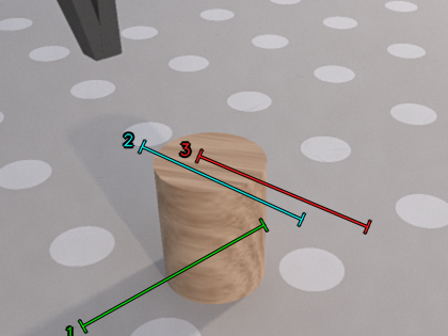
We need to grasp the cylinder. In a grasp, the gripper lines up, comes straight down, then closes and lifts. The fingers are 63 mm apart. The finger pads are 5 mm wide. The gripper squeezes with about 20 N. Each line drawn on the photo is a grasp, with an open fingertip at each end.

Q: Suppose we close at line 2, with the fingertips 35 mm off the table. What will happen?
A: It's held firmly, and lifts cleanly.
